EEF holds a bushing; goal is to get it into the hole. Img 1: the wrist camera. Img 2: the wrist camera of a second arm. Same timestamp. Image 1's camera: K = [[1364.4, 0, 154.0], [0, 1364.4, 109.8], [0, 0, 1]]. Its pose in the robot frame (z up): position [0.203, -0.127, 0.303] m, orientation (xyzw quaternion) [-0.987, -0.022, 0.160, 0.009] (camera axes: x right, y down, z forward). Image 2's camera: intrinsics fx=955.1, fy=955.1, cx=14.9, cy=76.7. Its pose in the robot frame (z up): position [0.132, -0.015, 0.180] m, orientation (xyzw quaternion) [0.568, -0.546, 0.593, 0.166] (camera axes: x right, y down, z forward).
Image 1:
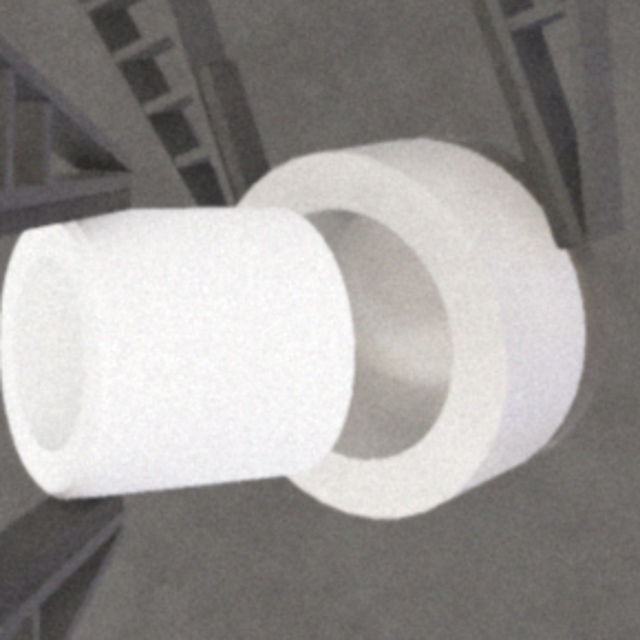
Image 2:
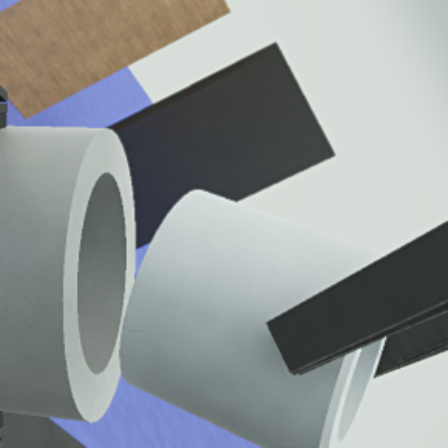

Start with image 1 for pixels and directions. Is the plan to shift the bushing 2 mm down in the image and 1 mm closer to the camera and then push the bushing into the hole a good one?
Not yet. Tilt the bushing's back end 11° down in the image and 15° closer to the camera, pivoting on its leading end. Then make that move, and guide it straight in.
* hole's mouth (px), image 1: [345, 334]
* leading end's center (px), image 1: [278, 338]
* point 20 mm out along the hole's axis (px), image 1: [230, 370]
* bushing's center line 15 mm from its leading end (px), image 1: [159, 346]
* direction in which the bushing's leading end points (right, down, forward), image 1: [0.89, 0.02, 0.45]
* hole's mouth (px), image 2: [104, 271]
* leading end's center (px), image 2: [168, 286]
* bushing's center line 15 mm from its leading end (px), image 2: [268, 328]
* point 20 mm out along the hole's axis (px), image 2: [240, 281]
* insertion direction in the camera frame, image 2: [-0.94, 0.00, 0.34]
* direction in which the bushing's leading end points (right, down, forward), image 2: [-0.83, -0.26, 0.50]
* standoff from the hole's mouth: 10 mm
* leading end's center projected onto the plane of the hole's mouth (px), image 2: [101, 281]
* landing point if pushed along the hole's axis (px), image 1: [333, 322]

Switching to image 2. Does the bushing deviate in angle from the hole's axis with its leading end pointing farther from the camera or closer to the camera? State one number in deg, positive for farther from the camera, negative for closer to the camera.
8

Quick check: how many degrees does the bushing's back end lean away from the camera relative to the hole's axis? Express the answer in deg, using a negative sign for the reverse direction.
-8
